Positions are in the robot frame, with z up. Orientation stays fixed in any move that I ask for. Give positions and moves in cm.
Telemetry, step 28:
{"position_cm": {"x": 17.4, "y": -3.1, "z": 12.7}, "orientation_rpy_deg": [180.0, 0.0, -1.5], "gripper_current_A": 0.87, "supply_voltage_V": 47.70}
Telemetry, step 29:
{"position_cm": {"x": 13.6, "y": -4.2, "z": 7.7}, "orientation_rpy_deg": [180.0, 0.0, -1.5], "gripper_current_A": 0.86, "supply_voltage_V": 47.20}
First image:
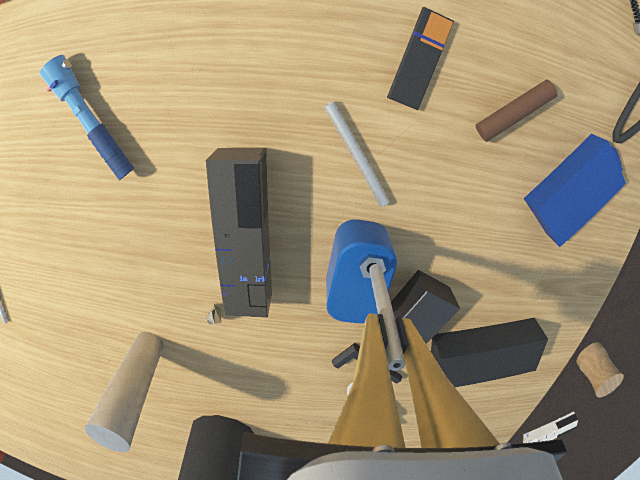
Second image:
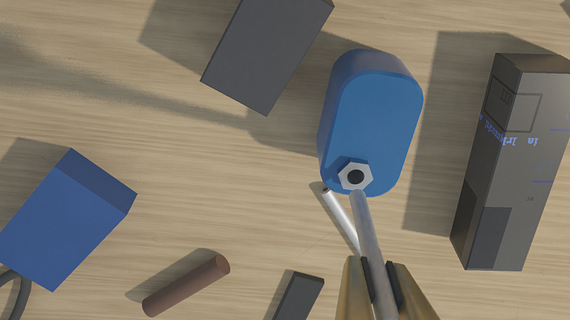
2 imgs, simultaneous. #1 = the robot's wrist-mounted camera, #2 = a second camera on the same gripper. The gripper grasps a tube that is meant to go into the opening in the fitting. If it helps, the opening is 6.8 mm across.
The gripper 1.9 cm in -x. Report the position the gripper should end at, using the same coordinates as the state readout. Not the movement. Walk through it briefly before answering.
Now at {"x": 13.6, "y": -4.2, "z": 7.7}
Move by {"x": -1.9, "y": 0.0, "z": 0.0}
x: 13.6 - 1.9 = 11.7
y: -4.2 + 0.0 = -4.2
z: 7.7 + 0.0 = 7.7
So: {"x": 11.7, "y": -4.2, "z": 7.7}
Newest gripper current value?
0.86 A
